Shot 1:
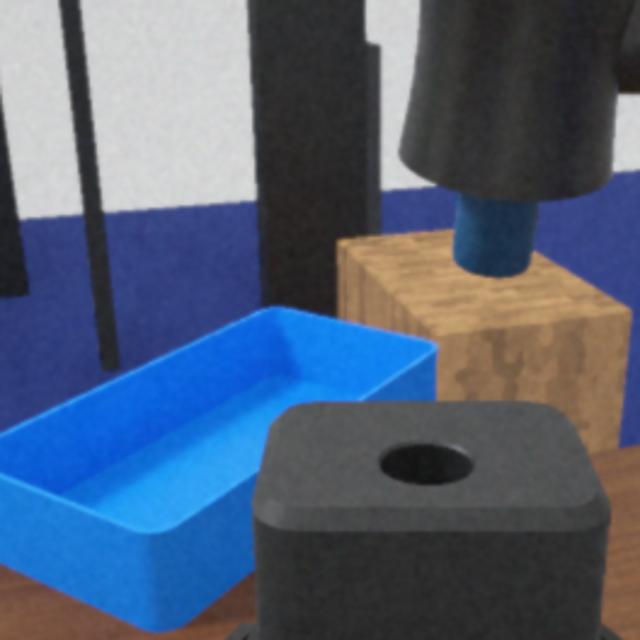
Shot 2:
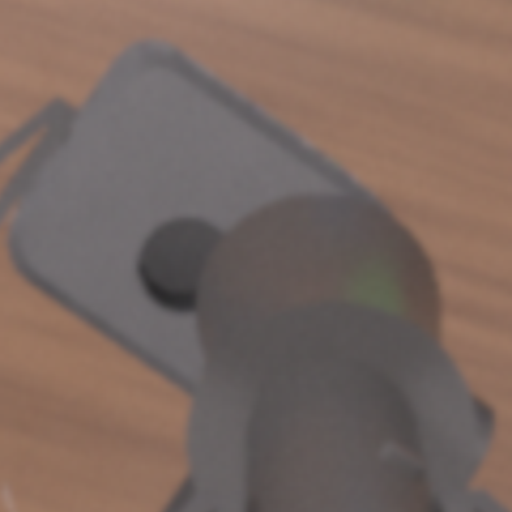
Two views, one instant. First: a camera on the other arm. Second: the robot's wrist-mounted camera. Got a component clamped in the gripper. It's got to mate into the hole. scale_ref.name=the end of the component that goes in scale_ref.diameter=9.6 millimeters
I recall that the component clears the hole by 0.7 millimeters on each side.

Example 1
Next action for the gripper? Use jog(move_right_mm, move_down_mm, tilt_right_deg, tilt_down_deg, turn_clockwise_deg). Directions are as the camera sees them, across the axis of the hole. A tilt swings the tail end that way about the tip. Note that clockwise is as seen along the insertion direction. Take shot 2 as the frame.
jog(-12.5, 3.9, 4, -11, 0)
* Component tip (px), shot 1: [491, 260]
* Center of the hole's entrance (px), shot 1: [426, 461]
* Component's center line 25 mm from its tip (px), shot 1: [518, 52]
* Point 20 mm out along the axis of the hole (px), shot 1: [430, 301]
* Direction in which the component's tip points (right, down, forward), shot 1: [-0.05, 0.85, 0.53]
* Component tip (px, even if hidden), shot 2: [313, 263]
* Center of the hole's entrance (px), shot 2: [186, 266]
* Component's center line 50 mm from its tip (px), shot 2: [337, 494]
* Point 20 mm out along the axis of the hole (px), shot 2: [194, 299]
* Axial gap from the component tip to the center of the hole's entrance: 21.7 mm
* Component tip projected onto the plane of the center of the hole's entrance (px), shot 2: [292, 232]
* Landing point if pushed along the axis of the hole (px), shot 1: [483, 424]

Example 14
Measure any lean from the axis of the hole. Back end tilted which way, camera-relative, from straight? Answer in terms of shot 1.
Toward the camera.

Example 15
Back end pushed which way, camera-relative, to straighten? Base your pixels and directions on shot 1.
Away from the camera.
